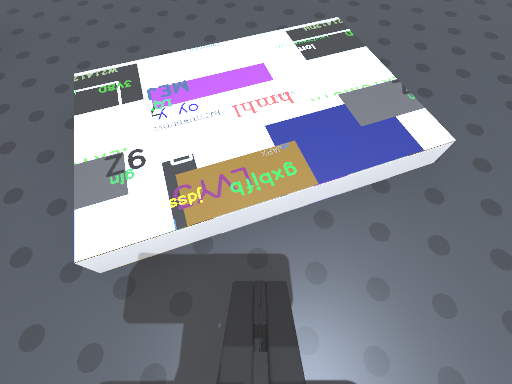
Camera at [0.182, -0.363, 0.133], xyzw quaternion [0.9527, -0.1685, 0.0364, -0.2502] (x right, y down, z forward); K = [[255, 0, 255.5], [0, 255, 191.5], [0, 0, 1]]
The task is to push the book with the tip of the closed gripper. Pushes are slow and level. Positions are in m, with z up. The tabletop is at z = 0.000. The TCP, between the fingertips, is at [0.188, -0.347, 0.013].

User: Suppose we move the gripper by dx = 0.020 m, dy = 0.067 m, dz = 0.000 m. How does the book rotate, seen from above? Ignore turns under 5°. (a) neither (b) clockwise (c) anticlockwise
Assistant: a

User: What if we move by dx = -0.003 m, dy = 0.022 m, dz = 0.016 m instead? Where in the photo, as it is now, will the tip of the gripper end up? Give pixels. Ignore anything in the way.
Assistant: [234, 238]

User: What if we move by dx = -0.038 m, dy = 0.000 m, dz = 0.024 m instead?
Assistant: [154, 322]

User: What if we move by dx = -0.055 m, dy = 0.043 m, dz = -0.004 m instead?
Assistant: [128, 247]

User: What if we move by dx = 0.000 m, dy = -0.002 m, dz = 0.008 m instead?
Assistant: [261, 294]

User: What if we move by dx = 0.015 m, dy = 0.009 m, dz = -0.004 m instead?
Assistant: [282, 263]
